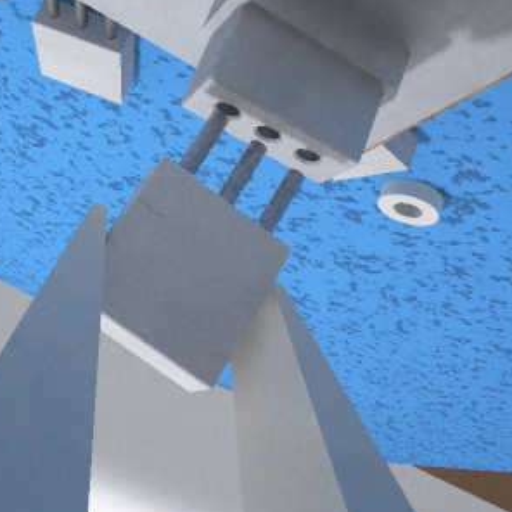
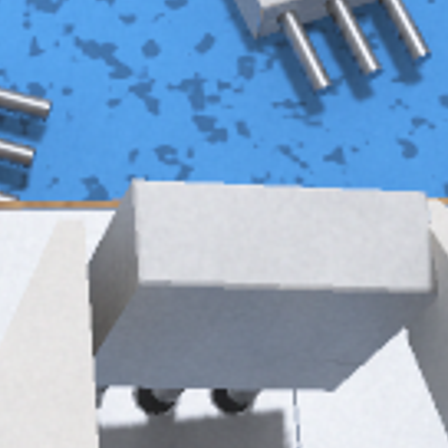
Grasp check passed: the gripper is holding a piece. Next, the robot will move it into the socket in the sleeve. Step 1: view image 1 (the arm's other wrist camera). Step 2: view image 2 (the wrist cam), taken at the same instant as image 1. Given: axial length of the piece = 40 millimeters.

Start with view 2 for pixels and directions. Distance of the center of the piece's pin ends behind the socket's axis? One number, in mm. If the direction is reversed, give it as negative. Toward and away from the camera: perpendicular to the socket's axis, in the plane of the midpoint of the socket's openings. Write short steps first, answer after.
View 2: tip at (166, 388), socket at (156, 393)
View 1: tip at (258, 146), socket at (267, 134)
Let g be the gap along the axis, d the offset away from view 2's camera, and s the offset to the right in view 2
s ≈ 0.9 mm
In view 2 it looks 0.8 mm out along the axis: 0.32 g + 0.95 d - 0.01 s = 0.8
In view 1 it looks 2.3 mm out along the axis: 0.88 g + 0.39 d - 0.27 s = 2.3
Solving: g = 3.0 mm, d = -0.1 mm
Final answer: -0.1
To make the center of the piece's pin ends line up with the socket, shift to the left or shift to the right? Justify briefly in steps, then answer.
Tip at (166, 388), socket at (156, 393)
Gap along the axis ≈ 2.9 mm
Pushed straight in, it lands at (164, 396)
Its miss has a component of 8.3 px to the right
Scale that way ≈ 9.66 px/mm
Offset = 8.3 / 9.66 = 0.9 mm
Final answer: Left
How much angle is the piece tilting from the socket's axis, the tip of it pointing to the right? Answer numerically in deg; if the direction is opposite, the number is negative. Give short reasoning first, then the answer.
Tip at (166, 388)
30 mm back along its center line: (252, 281)
If it were straight, that would be at (196, 277)
The difference has a component of 54.6 px to the right
At about 11.78 px/mm, that's 54.6 / 11.78 = 4.6 mm
Its back end leans asin(4.6 / 30) = 9° that way, so its tip points to the left
Final answer: -9
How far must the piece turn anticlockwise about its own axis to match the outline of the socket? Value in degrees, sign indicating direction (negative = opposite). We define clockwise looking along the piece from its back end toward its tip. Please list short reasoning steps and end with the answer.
Across its tip, its midline runs from (76, 386) to (255, 389)
Matched to the socket, that would run from (76, 384) to (255, 391)
So it's rolled about 1° anticlockwise
Final answer: -1
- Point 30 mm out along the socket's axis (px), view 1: (203, 293)
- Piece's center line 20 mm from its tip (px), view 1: (199, 240)
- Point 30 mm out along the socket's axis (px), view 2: (184, 286)
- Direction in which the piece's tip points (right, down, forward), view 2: [-0.18, 0.43, 0.88]
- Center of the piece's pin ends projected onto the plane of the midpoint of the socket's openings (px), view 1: (264, 131)
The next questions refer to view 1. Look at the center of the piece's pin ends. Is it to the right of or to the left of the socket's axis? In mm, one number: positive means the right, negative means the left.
-0.7
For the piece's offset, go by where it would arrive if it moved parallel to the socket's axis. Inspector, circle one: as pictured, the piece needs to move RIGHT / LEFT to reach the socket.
Right
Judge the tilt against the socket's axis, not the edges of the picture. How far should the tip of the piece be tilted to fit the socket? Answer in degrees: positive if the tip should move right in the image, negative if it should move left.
-9°
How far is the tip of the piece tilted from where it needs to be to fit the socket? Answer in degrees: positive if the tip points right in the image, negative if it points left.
+9°
